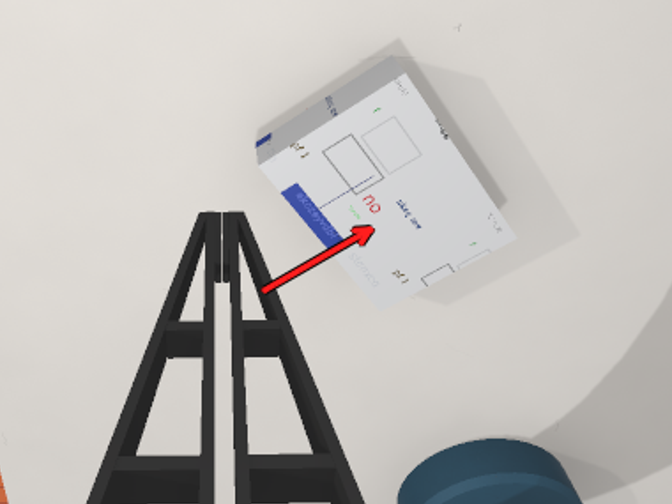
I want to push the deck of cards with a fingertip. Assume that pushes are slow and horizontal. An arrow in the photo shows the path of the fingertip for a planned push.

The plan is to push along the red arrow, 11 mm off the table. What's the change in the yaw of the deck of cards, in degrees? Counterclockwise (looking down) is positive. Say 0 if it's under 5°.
14
